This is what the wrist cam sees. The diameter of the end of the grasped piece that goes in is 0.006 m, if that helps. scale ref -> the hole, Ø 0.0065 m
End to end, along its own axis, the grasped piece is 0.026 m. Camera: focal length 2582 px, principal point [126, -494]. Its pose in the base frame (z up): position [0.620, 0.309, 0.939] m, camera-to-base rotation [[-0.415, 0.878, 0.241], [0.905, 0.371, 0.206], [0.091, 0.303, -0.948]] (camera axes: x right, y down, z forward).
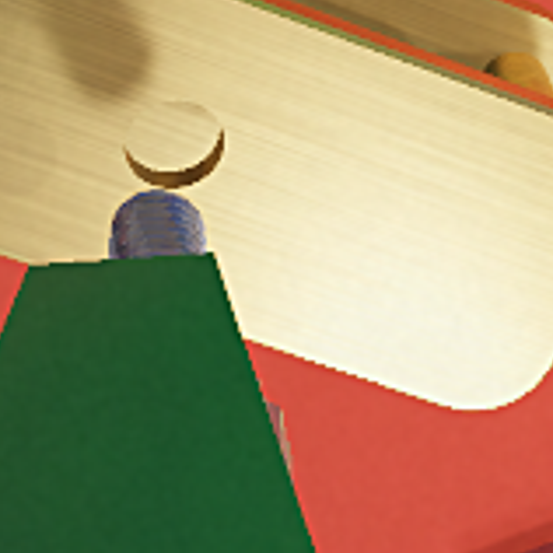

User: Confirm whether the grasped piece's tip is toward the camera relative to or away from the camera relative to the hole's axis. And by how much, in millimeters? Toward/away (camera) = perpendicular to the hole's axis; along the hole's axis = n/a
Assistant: away, 0.4 mm
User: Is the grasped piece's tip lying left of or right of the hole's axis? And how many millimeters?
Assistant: left, 2.1 mm
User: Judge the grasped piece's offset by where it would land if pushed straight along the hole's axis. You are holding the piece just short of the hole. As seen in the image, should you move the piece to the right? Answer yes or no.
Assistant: Yes
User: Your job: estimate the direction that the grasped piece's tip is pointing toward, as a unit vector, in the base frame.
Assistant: [-0.04, 0.09, -0.99]
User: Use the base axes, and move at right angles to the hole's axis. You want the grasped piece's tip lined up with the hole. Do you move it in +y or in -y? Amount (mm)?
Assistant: +y, 1.5 mm
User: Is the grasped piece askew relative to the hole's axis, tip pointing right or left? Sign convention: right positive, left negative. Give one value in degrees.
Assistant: 5.8
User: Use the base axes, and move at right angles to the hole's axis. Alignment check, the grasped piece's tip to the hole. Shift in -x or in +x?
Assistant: -x
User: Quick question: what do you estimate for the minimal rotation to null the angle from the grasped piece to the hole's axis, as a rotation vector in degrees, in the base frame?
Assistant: [-5, -2, 0]
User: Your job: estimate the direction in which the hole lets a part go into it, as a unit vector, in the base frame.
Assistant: [0.00, 0.00, -1.00]
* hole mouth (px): [174, 144]
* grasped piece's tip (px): [157, 228]
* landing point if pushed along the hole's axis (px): [144, 156]
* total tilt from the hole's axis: 5.9°
